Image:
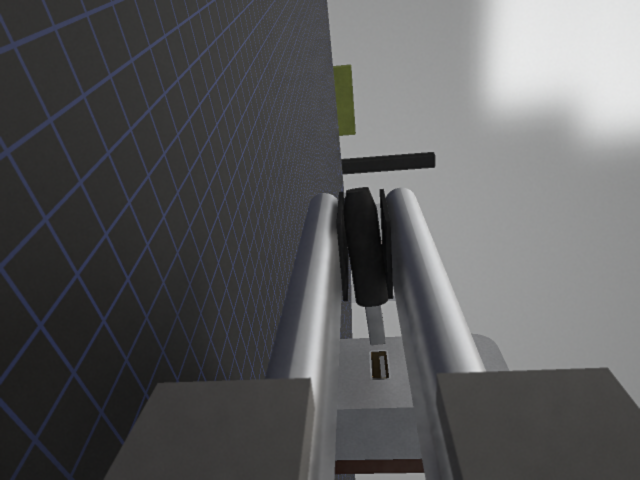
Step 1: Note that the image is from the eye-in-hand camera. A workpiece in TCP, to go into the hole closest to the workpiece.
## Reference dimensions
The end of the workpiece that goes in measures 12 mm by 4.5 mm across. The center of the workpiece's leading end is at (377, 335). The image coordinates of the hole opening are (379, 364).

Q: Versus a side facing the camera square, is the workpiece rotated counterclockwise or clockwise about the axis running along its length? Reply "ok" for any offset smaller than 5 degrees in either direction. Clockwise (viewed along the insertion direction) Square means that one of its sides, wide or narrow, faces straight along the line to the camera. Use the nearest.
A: ok

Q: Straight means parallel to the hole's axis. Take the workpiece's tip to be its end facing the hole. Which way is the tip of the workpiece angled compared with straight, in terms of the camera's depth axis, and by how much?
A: Toward the camera, 12°

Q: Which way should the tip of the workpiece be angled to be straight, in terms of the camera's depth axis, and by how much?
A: Away from the camera, 12°

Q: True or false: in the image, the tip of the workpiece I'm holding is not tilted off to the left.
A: True

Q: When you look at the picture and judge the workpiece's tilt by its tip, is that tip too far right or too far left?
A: The tip is too far right.

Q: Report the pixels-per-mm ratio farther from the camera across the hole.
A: 2.2

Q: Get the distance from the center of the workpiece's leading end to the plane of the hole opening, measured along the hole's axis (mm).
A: 10.6 mm

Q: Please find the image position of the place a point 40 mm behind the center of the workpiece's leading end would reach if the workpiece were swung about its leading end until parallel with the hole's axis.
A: (370, 210)

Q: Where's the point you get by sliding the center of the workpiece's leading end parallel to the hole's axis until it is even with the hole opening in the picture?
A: (379, 364)

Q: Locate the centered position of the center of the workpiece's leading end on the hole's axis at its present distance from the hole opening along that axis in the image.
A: (378, 335)
